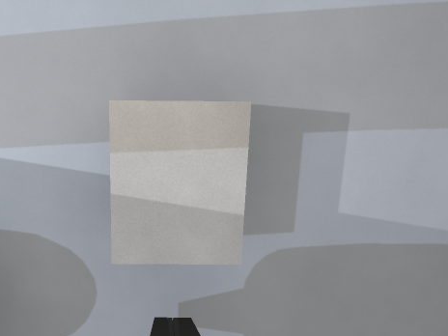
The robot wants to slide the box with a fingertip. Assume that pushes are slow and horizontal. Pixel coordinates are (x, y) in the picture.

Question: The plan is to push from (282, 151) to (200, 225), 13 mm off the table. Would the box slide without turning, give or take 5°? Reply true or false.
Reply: false
